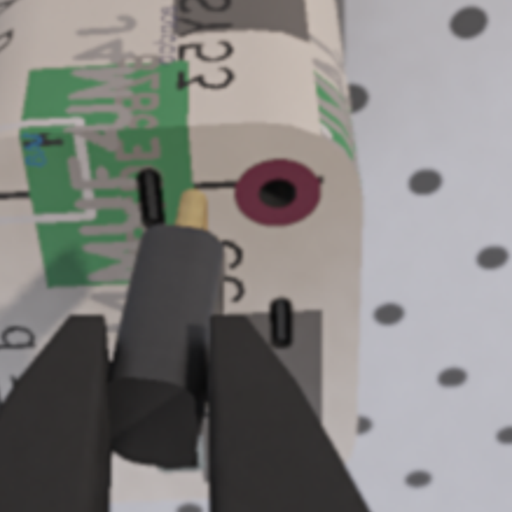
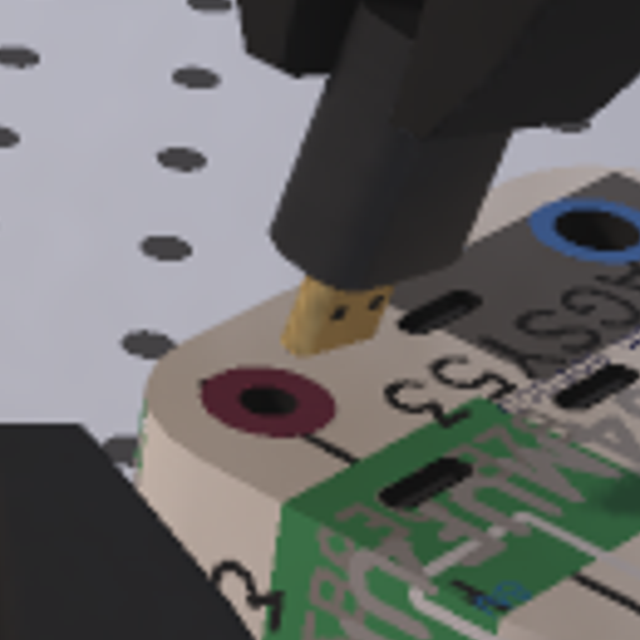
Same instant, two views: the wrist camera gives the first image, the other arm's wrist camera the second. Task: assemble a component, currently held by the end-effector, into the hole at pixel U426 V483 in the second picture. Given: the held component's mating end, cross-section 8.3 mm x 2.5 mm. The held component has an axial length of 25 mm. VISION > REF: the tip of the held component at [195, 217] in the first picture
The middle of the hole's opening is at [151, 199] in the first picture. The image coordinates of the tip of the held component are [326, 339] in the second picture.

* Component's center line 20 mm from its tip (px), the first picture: [160, 381]
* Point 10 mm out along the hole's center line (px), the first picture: [148, 261]
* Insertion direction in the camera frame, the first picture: [0.00, -0.69, 0.72]
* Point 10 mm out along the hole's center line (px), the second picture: [448, 354]
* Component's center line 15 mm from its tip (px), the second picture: [405, 143]
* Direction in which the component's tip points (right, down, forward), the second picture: [-0.22, 0.81, 0.55]
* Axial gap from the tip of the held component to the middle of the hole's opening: 11.2 mm
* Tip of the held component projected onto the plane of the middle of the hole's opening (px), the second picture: [304, 484]
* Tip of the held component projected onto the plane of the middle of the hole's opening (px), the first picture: [195, 148]
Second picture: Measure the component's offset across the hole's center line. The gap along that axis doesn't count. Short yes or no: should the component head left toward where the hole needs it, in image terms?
No
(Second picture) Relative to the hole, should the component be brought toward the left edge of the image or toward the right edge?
It should be brought toward the right edge.
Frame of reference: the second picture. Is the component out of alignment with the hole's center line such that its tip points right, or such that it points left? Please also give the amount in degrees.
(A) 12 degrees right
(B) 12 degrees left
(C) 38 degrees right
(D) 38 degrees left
B
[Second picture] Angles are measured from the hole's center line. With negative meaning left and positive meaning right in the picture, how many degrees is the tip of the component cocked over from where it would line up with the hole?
-12°
